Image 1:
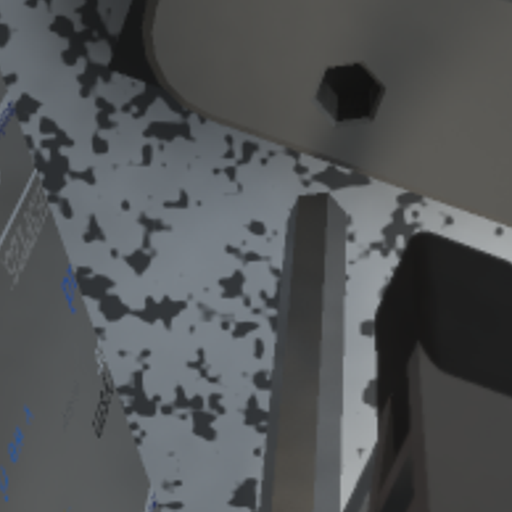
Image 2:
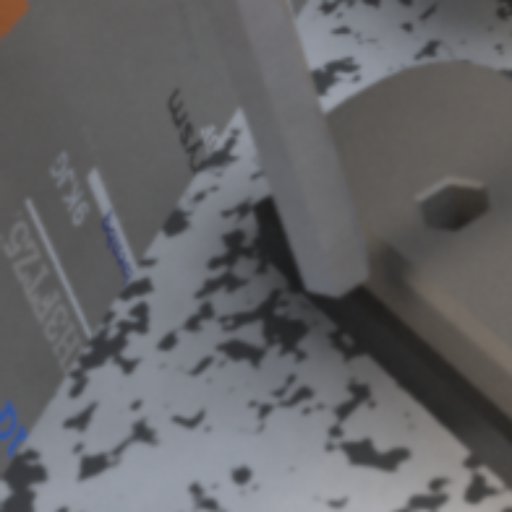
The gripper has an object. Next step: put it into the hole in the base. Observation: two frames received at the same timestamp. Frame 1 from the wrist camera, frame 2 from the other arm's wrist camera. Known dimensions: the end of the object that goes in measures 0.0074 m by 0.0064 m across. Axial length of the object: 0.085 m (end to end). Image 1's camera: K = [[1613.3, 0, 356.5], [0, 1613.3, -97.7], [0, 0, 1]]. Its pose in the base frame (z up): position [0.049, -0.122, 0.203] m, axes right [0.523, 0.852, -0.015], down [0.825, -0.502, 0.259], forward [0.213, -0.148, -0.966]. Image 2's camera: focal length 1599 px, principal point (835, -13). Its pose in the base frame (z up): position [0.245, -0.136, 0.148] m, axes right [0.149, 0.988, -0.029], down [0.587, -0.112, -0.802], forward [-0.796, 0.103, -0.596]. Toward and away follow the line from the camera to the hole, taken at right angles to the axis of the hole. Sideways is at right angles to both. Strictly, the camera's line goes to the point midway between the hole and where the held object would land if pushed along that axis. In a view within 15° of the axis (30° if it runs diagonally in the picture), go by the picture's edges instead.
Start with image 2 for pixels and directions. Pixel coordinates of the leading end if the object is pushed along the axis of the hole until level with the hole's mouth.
(342, 286)
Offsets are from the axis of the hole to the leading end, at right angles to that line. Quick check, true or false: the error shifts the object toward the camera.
True
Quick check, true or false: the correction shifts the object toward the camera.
False
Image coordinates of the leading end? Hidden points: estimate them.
(338, 274)
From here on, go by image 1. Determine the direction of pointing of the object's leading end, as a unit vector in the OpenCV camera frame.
[0.00, -0.29, 0.96]
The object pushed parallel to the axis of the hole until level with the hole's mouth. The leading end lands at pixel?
(317, 208)
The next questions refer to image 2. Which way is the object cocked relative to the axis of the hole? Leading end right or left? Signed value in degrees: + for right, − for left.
0.9
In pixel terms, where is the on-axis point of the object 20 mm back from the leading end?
(293, 139)
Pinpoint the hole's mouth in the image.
(451, 203)
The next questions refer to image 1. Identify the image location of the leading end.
(316, 215)
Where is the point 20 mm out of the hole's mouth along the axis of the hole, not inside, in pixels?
(344, 162)
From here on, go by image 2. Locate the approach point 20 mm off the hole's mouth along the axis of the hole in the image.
(419, 68)
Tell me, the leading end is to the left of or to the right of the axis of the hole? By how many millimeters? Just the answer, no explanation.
13.4 mm left
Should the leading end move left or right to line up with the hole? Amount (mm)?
13.4 mm right
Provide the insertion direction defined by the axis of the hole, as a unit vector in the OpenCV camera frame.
[0.03, 0.80, 0.60]
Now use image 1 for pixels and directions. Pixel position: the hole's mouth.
(347, 94)
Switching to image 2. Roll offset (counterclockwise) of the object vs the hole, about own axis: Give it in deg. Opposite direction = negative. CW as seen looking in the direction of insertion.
-1.6
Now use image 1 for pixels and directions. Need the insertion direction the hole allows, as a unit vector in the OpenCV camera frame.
[0.02, -0.26, 0.97]
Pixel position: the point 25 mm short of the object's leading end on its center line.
(310, 326)
